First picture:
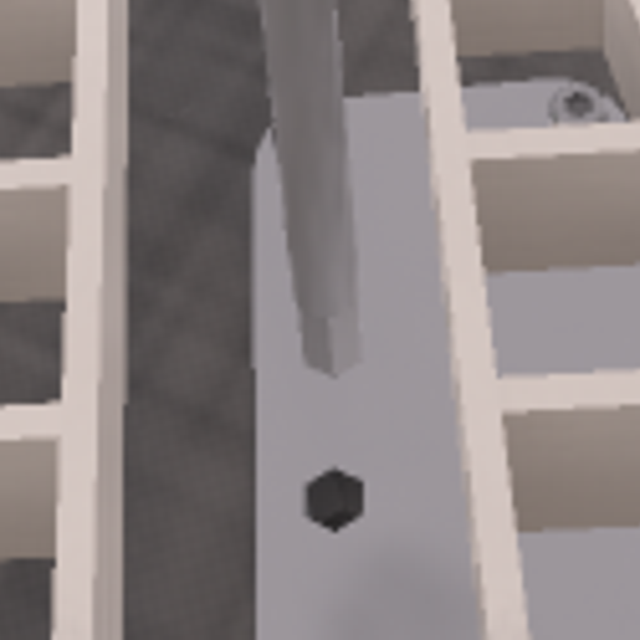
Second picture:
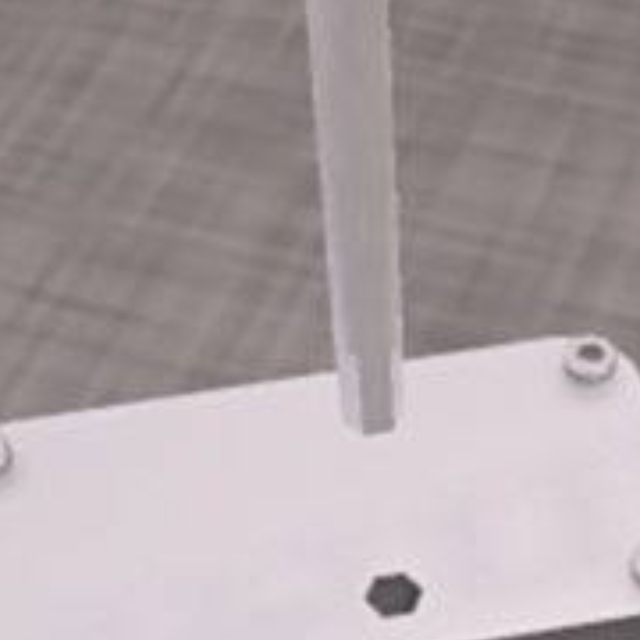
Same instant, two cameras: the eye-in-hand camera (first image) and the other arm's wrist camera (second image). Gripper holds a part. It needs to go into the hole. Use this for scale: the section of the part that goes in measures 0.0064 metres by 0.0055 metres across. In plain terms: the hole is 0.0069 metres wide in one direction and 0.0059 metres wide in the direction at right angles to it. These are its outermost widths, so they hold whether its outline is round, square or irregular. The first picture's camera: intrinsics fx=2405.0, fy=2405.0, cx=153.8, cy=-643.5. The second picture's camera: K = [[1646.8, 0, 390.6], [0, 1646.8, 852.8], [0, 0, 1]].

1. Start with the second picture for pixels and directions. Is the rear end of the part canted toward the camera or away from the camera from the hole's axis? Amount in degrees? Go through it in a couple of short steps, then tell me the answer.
If it were straight, the part would be seen about 44° from end-on
It's seen about 49° from end-on
Its rear end leans 49 - 44 = 5° away from the camera, so its tip points toward the camera
Final answer: away, 5°
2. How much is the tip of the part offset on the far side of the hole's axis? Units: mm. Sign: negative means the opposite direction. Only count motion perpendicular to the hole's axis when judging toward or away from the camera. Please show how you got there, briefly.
The second picture: tip at (373, 418), hole at (393, 595)
The first picture: tip at (332, 350), hole at (334, 499)
Let g be the gap along the axis, d the offset away from the second picture's camera, and s the offset to the right in the second picture
s ≈ -1.3 mm
In the second picture it looks 17.4 mm out along the axis: 0.62 g + 0.78 d = 17.4
In the first picture it looks 3.3 mm across the axis (right is positive): 0.94 d - 0.34 s = 3.3
Solving: g = 24.2 mm, d = 3.0 mm
Final answer: 3.0
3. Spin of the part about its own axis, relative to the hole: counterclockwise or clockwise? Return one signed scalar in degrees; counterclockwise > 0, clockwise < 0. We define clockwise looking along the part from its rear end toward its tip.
2
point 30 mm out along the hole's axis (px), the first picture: (290, 324)
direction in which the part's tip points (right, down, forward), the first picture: [0.10, 0.82, 0.57]
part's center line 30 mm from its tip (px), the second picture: (355, 141)
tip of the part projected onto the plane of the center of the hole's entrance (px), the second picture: (381, 573)
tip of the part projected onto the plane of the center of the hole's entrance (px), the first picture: (365, 489)
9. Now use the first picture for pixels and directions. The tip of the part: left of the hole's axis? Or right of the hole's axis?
right
